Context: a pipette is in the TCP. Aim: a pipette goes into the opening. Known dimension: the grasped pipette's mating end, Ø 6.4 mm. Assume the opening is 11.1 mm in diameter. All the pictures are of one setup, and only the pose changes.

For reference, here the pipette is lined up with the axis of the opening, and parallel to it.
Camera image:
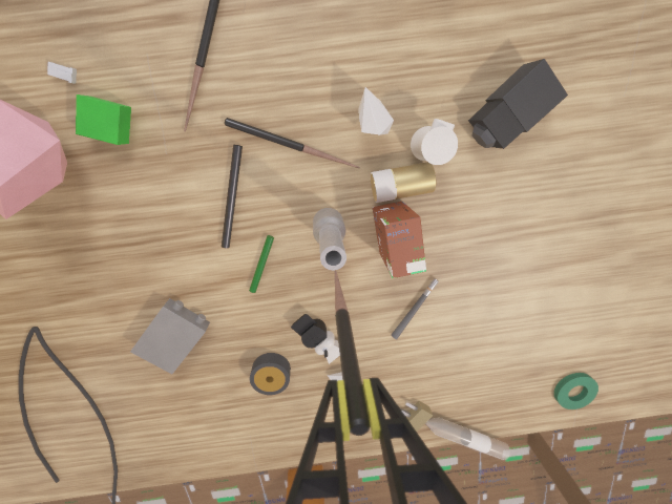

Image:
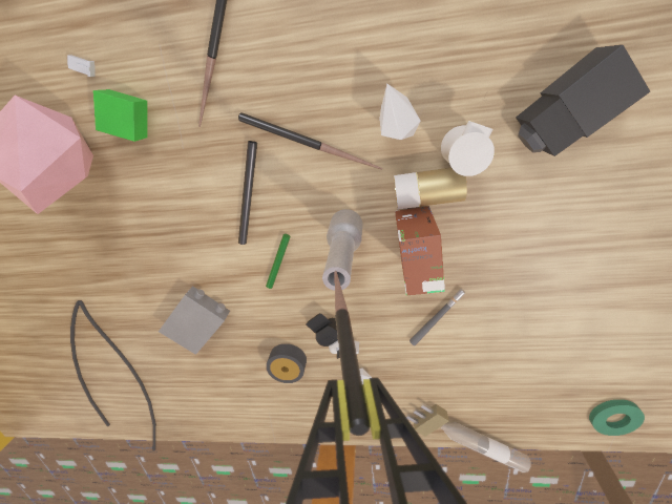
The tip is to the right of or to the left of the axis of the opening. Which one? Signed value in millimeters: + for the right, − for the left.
-1.4

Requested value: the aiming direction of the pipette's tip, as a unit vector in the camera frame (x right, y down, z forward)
[-0.06, -0.34, 0.94]

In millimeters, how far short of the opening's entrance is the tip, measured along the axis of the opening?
3.4 mm

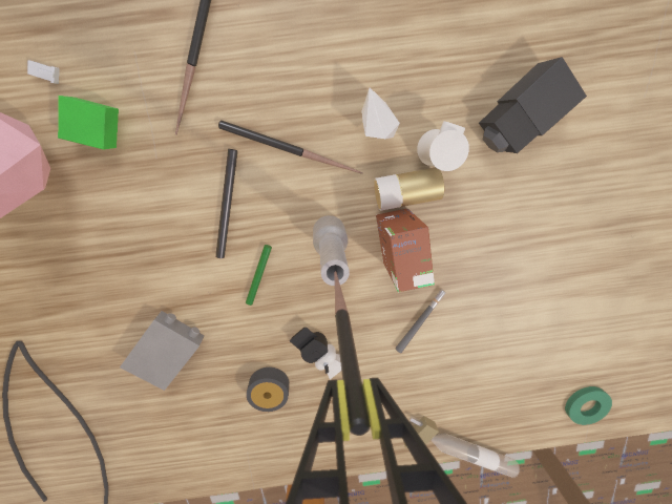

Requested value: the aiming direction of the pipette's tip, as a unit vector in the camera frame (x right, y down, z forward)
[-0.06, -0.33, 0.94]

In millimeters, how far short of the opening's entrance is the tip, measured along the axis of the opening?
2.2 mm

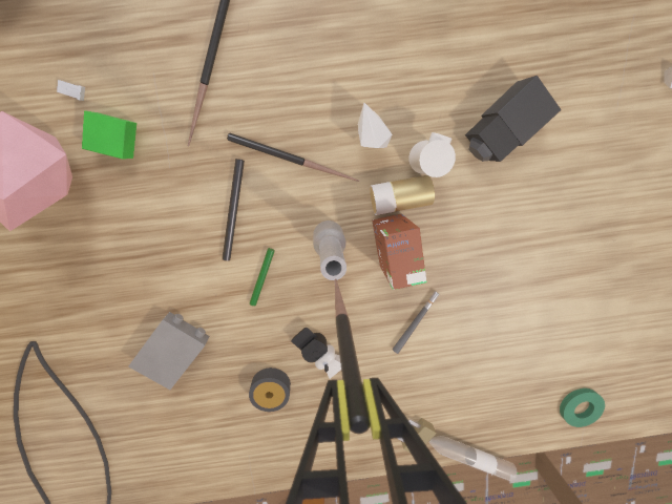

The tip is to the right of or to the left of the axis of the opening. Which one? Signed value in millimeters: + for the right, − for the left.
0.0

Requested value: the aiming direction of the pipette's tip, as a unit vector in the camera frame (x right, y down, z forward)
[-0.06, -0.29, 0.96]

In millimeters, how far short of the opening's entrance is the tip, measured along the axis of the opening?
20.9 mm

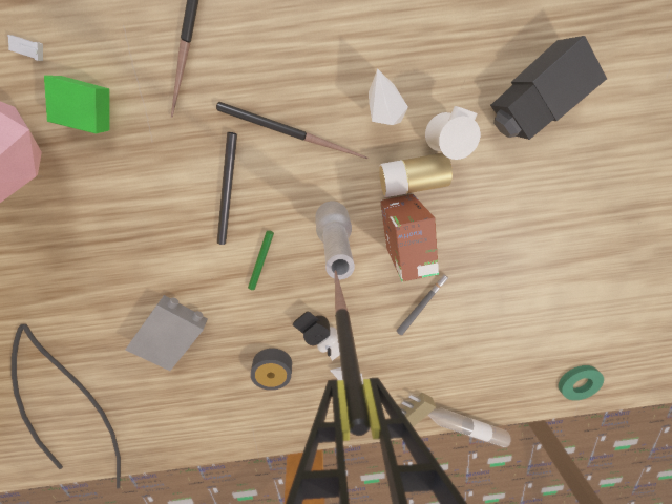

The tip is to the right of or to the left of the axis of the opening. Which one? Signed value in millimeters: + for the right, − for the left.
-3.3

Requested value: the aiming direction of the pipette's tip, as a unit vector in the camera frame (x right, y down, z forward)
[-0.06, -0.34, 0.94]

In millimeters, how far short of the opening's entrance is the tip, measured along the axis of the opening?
0.9 mm

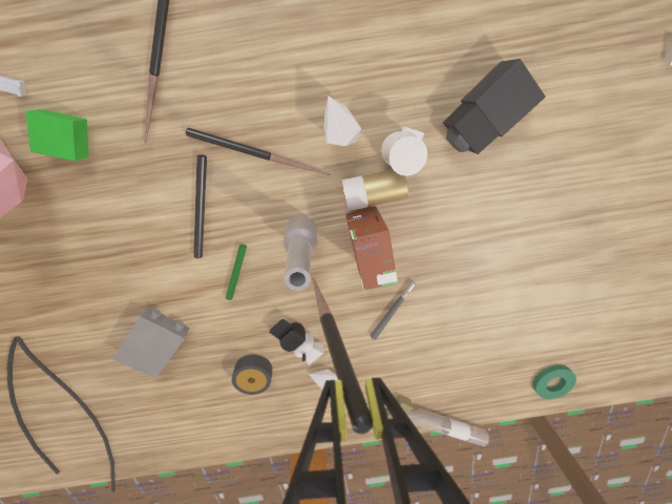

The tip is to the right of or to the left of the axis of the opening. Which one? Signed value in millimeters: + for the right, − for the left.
9.9

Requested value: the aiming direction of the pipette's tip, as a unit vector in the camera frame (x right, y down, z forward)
[-0.19, -0.30, 0.94]

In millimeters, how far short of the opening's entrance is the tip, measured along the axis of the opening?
16.1 mm

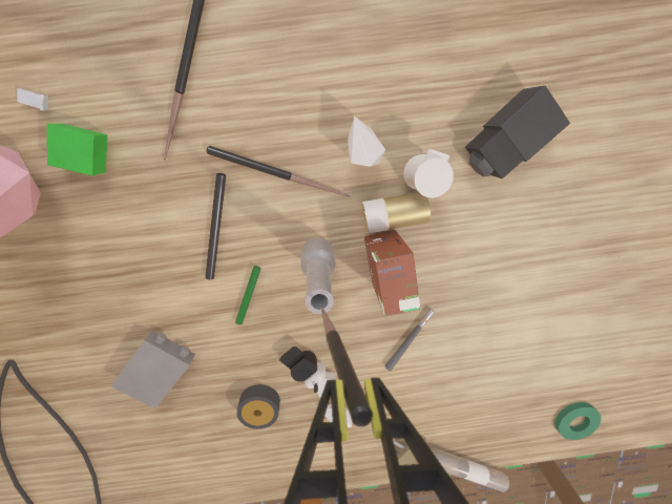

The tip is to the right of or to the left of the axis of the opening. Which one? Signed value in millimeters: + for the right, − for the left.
1.2

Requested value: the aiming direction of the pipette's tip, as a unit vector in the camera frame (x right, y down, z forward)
[-0.14, -0.11, 0.98]

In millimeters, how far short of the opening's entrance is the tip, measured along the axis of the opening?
2.4 mm

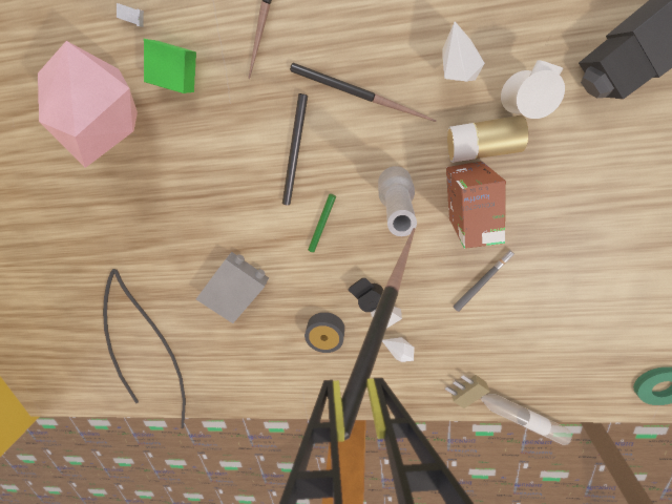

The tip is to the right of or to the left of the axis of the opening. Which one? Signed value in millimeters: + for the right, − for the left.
6.1

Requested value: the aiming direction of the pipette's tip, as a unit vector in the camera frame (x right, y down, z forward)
[0.37, -0.59, 0.72]

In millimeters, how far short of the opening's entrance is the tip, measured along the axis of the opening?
20.7 mm
